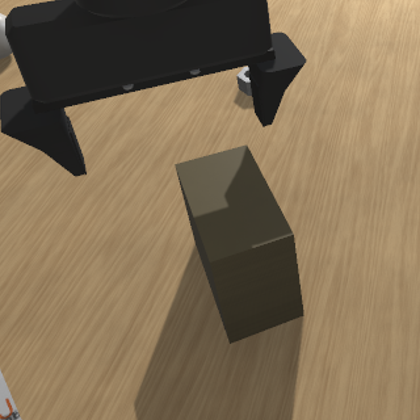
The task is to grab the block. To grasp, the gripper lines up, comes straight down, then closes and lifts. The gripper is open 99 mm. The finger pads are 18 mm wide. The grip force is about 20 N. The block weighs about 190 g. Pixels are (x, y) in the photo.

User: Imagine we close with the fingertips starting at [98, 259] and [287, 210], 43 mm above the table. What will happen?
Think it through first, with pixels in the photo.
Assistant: Way in: clear.
The fingers overlap it by 19 mm from their tips.
Width at the pads: 41 mm
Once gripped, the pads press on it head-on.
Weight: about 190 g
Center of mass: [238, 239], 1 mm horizontally from the middle of where it's gripped
The pads can hold that.
Answer: It's held firmly, and lifts cleanly.
